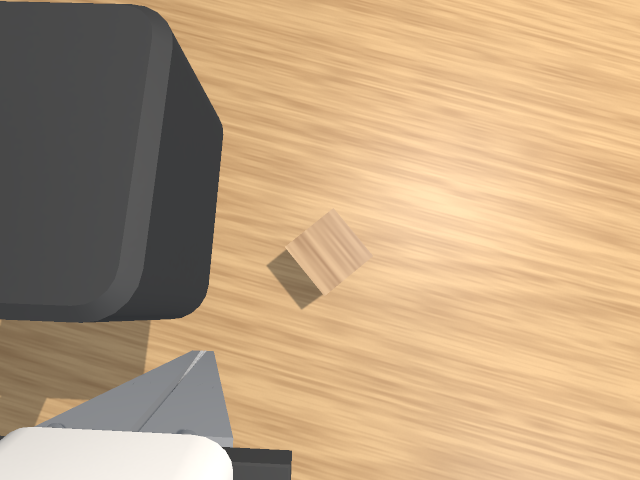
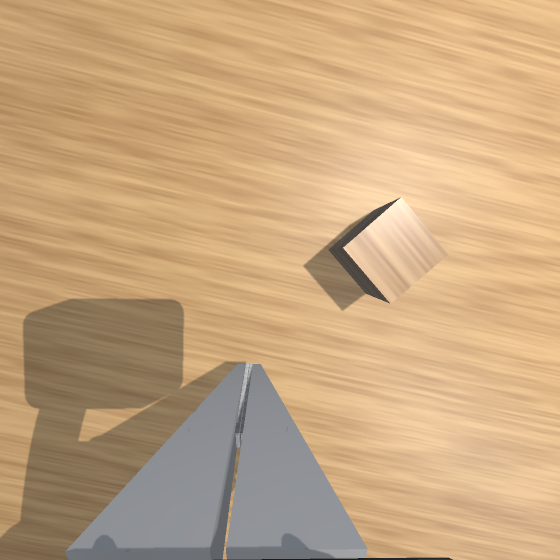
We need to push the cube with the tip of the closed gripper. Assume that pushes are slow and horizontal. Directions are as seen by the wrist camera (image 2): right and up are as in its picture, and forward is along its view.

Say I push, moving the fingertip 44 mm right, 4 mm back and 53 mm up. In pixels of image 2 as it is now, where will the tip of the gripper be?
(362, 234)

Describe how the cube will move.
It slides, and turns clockwise by about 35° (seen from above).
